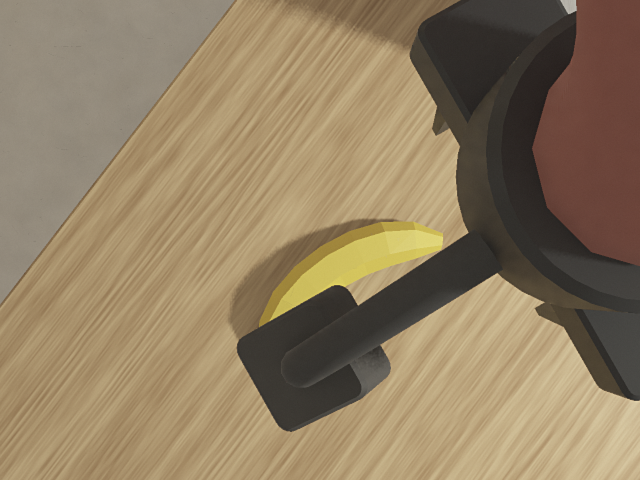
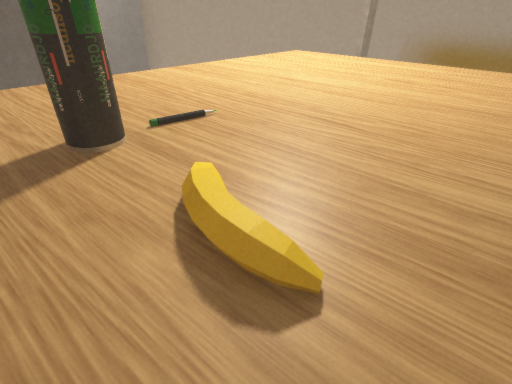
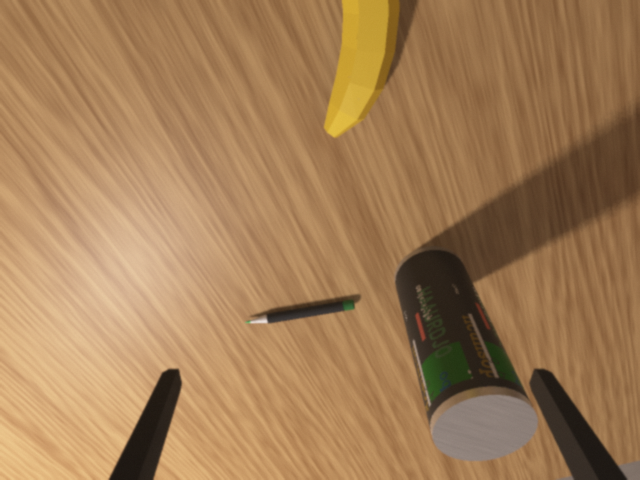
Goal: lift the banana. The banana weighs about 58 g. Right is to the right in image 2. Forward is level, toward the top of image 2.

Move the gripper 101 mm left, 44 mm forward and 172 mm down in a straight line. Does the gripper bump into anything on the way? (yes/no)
no
